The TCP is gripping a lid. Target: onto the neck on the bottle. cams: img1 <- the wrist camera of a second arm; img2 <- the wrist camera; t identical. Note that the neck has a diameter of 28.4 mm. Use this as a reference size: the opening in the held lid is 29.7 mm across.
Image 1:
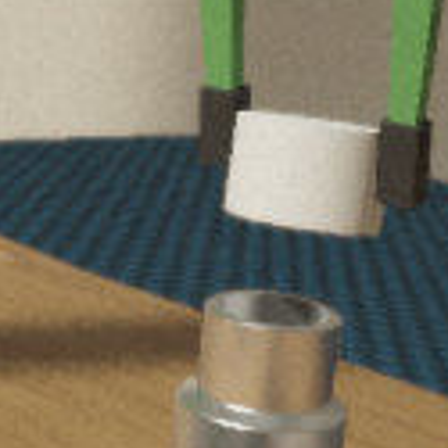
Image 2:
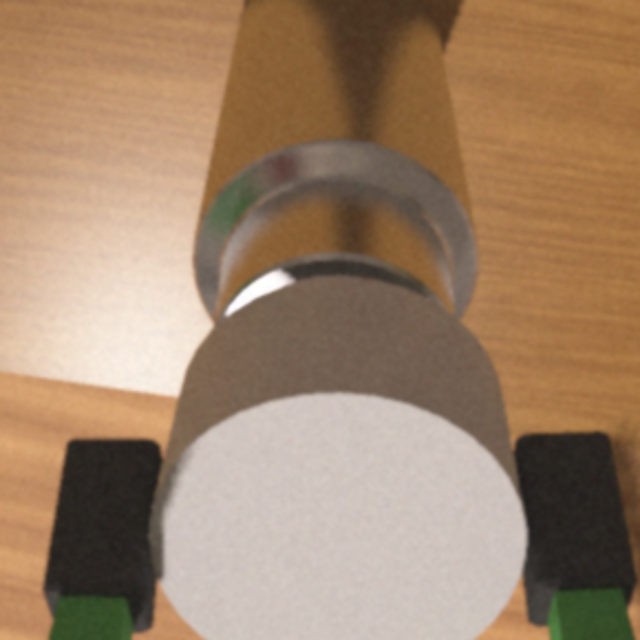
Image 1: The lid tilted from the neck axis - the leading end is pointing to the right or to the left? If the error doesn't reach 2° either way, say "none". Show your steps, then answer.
Leading end at (302, 220)
20 mm back along its center line: (316, 123)
If it were straight, that would be at (313, 123)
The difference has a component of 2.5 px to the right
At about 4.93 px/mm, that's 2.5 / 4.93 = 0.5 mm
Its back end leans asin(0.5 / 20) = 1° that way, so its leading end points to the left
Answer: none

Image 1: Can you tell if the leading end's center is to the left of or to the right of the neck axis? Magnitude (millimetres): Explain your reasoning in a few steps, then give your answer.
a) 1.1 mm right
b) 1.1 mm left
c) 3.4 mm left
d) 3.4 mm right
Leading end at (302, 220), neck at (274, 308)
Gap along the axis ≈ 18.1 mm
Pushed straight on, it lands at (291, 304)
Its miss has a component of 16.5 px to the right
Scale that way ≈ 4.83 px/mm
Offset = 16.5 / 4.83 = 3.4 mm
Answer: d

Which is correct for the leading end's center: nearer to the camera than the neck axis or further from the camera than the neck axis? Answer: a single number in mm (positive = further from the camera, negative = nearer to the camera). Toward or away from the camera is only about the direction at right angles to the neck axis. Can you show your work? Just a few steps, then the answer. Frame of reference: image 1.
Image 1: leading end at (302, 220), neck at (274, 308)
Image 2: leading end at (341, 420), neck at (334, 362)
Let g be the gap along the axis, d the offset away from image 1's camera, and s the offset to the right in image 1
s ≈ 3.4 mm
In image 1 it looks 18.8 mm out along the axis: 0.97 g + 0.26 d = 18.8
In image 2 it looks 5.8 mm out along the axis: 0.58 g - 0.72 d - 0.38 s = 5.8
Solving: g = 18.1 mm, d = 4.7 mm
Answer: +4.7

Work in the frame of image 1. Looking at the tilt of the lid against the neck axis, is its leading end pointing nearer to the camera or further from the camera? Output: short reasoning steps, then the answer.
If it were straight, the lid would be seen about 79° from end-on
It's seen about 83° from end-on
Its back end leans 83 - 79 = 4° further from the camera, so its leading end points nearer to the camera
Answer: nearer
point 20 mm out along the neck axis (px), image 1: (286, 213)
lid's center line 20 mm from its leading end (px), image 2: (337, 549)
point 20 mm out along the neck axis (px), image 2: (333, 478)
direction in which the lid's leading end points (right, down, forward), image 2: [0.02, -0.41, 0.91]
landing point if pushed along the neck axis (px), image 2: (341, 318)
